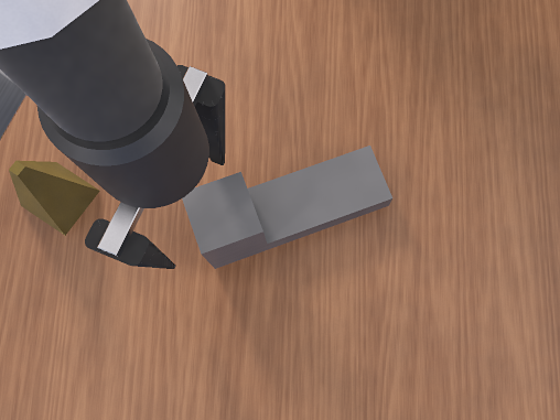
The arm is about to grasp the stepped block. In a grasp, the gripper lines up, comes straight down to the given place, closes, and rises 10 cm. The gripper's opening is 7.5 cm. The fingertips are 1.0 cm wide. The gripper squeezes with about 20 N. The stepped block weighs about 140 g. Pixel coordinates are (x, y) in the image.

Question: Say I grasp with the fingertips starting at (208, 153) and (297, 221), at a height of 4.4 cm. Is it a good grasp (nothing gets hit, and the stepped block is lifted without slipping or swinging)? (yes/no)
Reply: no
